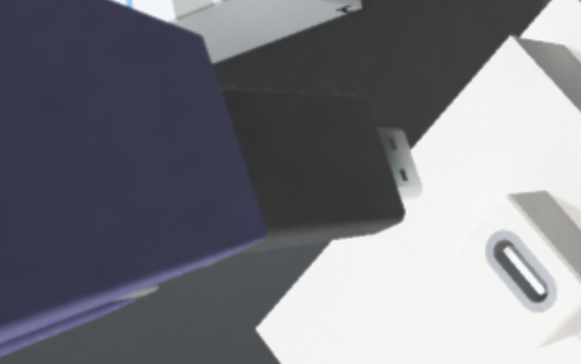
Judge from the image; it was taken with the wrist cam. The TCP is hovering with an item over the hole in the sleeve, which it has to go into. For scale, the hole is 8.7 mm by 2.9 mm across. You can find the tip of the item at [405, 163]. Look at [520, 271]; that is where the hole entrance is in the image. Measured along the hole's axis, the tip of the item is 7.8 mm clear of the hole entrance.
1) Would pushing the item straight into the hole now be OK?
No. Turn the item 22 degrees counterclockwise, as seen from its rear end. Shift the item 13.6 mm down in the image and 8.4 mm closer to the camera. Then guide it straight in.

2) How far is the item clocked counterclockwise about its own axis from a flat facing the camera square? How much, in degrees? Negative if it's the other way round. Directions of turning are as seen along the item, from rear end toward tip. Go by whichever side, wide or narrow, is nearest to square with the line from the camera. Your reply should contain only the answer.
20

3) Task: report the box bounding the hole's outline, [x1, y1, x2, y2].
[493, 239, 548, 303]

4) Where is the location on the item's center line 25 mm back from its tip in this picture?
[256, 169]

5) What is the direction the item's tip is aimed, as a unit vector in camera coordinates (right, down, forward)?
[0.40, 0.00, 0.92]

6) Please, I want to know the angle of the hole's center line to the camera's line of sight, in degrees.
28 degrees

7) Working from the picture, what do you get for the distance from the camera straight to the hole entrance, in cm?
13.4 cm

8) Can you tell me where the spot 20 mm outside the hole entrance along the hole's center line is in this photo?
[427, 292]

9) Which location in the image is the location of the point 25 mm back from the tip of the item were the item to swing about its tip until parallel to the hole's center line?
[256, 169]
